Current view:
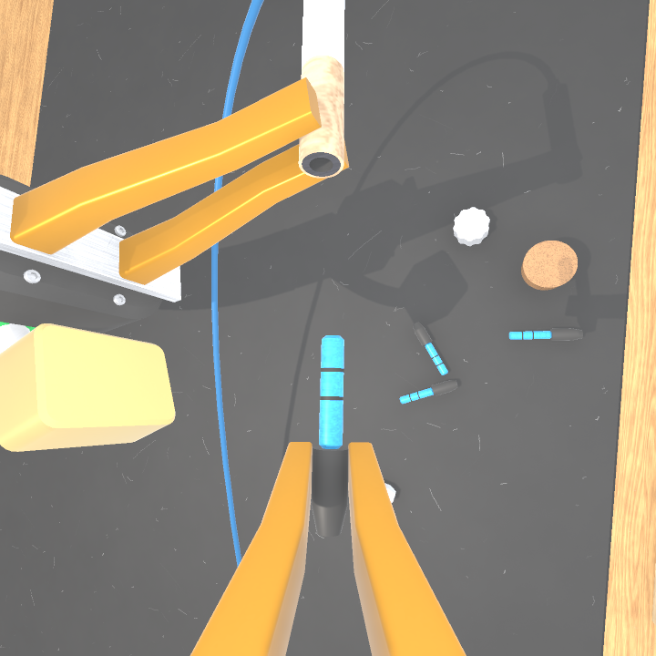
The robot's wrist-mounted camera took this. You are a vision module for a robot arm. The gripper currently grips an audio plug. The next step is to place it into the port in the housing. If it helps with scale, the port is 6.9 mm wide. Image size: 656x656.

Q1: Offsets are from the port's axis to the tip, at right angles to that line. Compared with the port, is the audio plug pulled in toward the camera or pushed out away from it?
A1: Pushed out
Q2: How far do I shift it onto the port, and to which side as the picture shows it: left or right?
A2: 4.0 mm to the left
